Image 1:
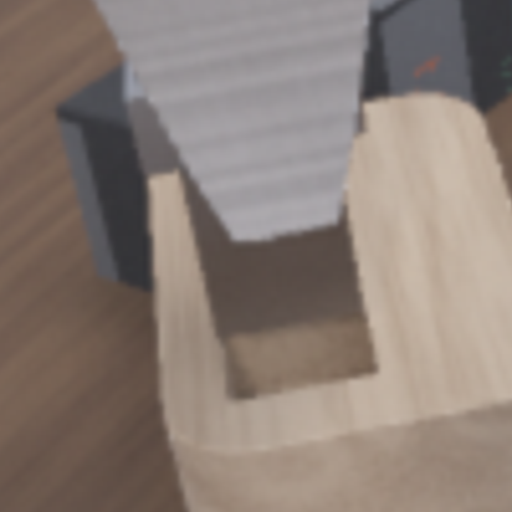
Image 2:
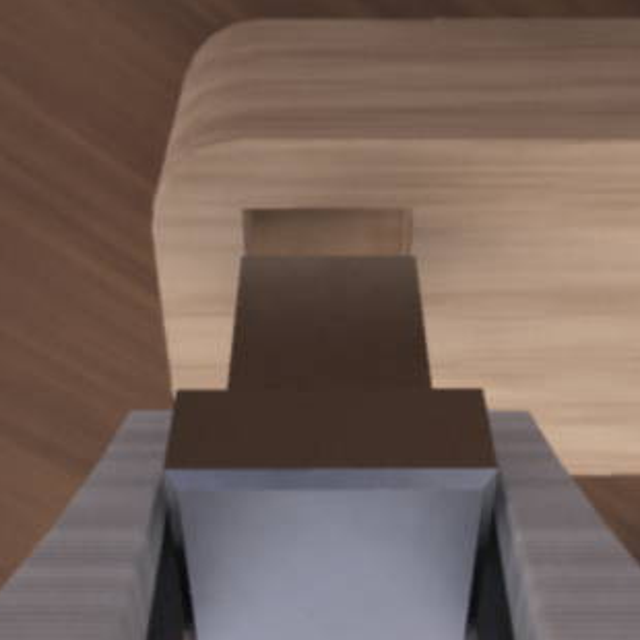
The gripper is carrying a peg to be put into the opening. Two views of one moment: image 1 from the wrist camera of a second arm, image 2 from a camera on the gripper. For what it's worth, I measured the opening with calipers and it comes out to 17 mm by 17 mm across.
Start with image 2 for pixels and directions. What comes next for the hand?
It's lined up and straight, so slide it straight in.
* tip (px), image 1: (284, 285)
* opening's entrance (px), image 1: (296, 345)
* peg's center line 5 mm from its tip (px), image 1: (277, 247)
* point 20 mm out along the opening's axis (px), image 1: (265, 193)
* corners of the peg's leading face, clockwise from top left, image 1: (208, 261), (349, 234), (365, 311), (216, 340)
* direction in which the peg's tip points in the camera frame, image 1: [0.12, 0.79, 0.60]
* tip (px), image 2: (328, 326)
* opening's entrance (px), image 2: (327, 279)
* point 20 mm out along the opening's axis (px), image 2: (327, 405)
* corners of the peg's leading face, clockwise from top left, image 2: (241, 256), (415, 255), (407, 389), (249, 390)
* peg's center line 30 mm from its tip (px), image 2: (330, 561)
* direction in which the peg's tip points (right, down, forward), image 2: [-0.01, -0.64, 0.77]
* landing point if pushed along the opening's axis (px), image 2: (328, 280)
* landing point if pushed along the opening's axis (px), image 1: (296, 344)
